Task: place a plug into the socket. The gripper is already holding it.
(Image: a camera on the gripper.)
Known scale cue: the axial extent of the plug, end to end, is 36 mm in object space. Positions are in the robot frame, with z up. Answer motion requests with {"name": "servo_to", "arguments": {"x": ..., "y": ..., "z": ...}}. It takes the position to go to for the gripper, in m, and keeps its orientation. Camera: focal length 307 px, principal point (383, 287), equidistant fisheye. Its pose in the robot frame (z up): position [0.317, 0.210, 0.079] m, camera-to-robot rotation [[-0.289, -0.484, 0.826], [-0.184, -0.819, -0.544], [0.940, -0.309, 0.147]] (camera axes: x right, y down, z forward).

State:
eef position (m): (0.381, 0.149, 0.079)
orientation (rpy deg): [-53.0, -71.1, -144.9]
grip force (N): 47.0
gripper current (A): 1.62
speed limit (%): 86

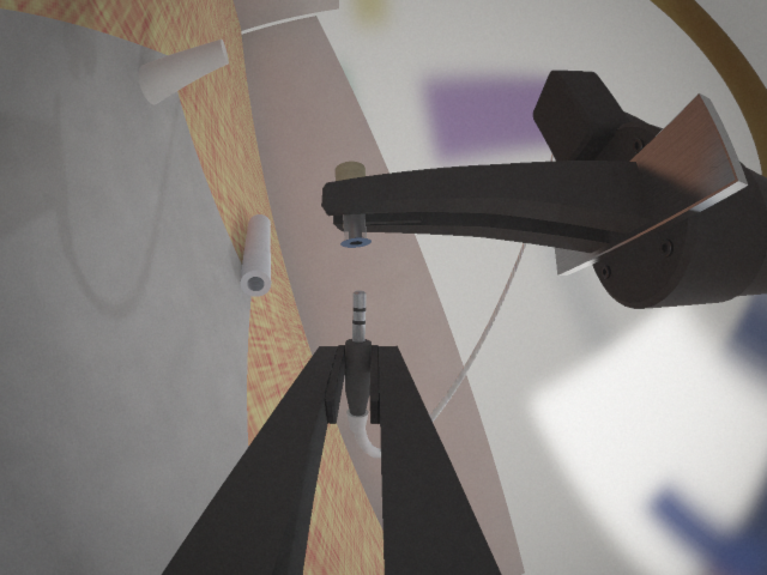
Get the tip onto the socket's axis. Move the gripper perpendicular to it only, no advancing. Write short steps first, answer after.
Now at (0.381, 0.149, 0.079)
Move by (0.002, -0.002, 0.000)
x: 0.381 + 0.002 = 0.383
y: 0.149 - 0.002 = 0.147
z: 0.079 + 0.000 = 0.079
Answer: {"name": "servo_to", "arguments": {"x": 0.383, "y": 0.147, "z": 0.079}}
